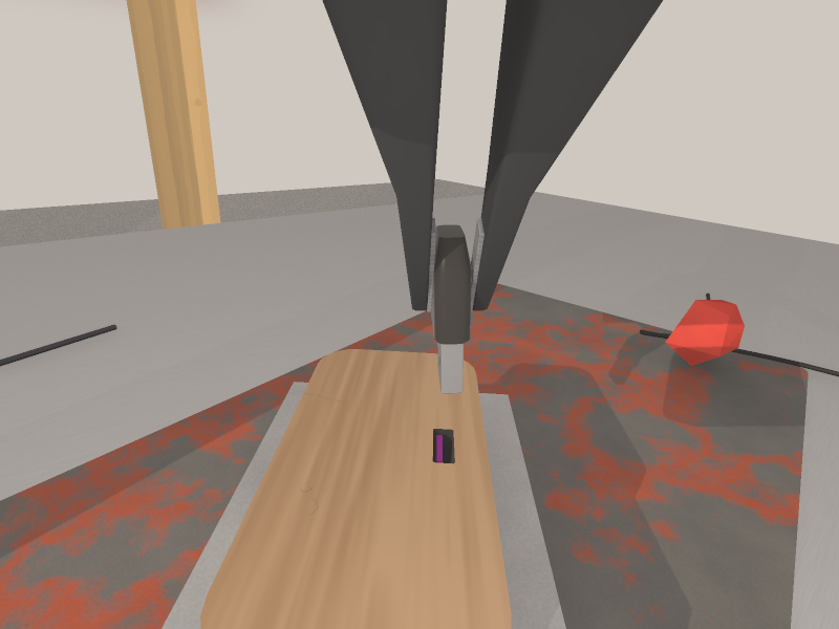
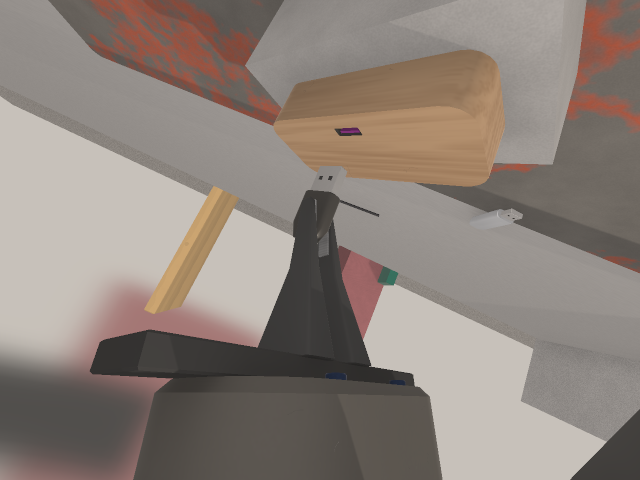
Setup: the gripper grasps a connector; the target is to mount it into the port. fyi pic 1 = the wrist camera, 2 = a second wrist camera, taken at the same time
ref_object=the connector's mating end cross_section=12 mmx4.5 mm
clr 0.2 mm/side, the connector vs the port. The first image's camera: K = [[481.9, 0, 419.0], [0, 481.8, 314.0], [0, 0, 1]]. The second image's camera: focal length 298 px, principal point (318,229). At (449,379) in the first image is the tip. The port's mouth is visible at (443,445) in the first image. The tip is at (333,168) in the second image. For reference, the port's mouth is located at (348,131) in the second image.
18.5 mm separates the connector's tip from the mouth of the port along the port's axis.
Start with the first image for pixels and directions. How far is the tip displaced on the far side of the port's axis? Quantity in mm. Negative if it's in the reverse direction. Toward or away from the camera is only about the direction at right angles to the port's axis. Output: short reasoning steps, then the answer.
The first image: tip at (449,379), port at (443,445)
The second image: tip at (333,168), port at (348,131)
Let g be the gap along the axis, d the offset away from the first image's camera, and s the offset to the right in the first image
s ≈ 0.1 mm
In the first image it looks 13.8 mm out along the axis: 0.79 g + 0.61 d = 13.8
In the second image it looks 1.0 mm across the axis (right is positive): -0.76 d - 0.65 s = 1.0
Solving: g = 18.6 mm, d = -1.4 mm
Final answer: -1.4

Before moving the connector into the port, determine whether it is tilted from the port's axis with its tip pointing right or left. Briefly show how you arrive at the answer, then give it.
Tip at (449,379)
30 mm back along its center line: (450,242)
If it were straight, that would be at (460,243)
The difference has a component of 10.8 px left
At about 5.23 px/mm, that's 10.8 / 5.23 = 2.1 mm
Its back end leans asin(2.1 / 30) = 4° that way, so its tip points right
Final answer: Right

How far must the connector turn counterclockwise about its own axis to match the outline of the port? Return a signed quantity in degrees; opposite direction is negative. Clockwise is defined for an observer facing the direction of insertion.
-4
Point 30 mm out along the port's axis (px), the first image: (453,328)
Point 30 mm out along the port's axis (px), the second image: (320,192)
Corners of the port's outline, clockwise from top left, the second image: (333,128), (357,127), (362,135), (339,136)
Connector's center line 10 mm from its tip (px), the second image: (324,190)
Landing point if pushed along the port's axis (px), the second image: (350,131)
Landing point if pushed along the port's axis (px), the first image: (443,448)

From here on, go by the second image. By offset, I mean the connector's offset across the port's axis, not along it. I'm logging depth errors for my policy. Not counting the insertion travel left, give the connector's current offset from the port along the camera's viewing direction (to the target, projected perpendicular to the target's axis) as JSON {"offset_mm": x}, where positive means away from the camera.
{"offset_mm": -0.9}

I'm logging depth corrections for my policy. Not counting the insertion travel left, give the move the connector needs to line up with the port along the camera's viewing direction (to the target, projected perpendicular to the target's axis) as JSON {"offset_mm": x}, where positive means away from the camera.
{"offset_mm": 0.9}
